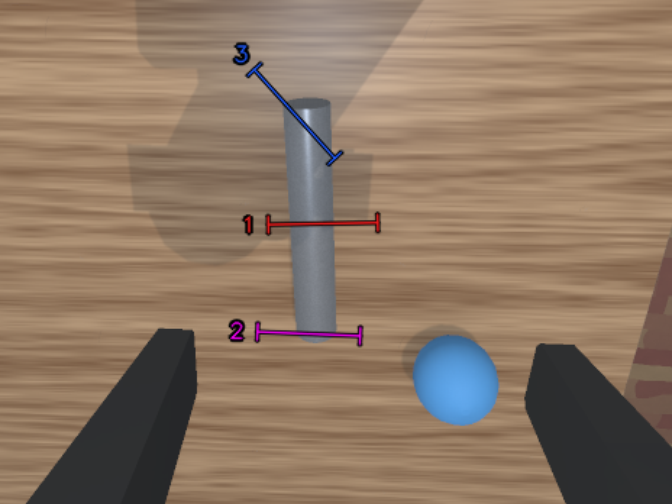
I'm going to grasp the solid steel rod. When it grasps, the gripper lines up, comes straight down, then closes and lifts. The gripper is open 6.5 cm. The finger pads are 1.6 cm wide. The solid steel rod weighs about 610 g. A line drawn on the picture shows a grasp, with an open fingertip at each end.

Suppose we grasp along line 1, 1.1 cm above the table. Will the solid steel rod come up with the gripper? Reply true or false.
true
